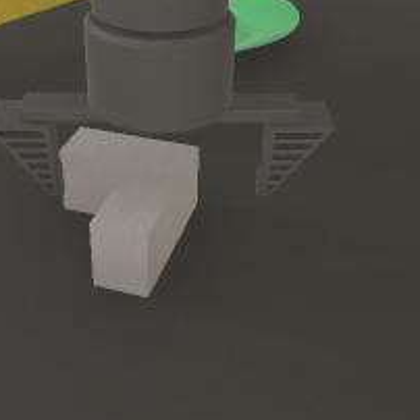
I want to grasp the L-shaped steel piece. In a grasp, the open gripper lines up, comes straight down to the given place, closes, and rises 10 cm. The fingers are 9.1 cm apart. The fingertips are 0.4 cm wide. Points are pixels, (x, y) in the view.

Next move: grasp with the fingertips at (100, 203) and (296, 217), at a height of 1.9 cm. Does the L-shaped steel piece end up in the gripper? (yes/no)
yes
